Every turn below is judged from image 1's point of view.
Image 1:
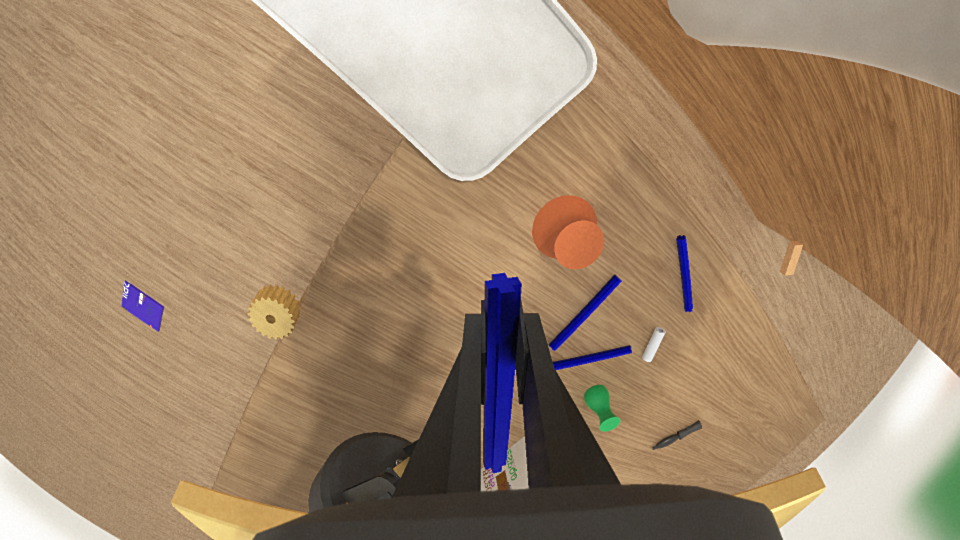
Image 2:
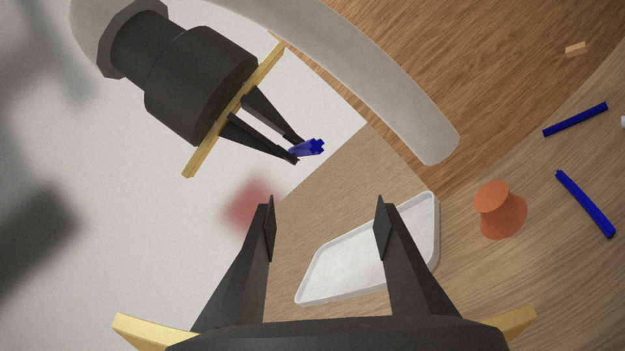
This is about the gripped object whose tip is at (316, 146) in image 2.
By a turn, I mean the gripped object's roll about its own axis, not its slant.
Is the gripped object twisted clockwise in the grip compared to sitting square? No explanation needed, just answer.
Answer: no
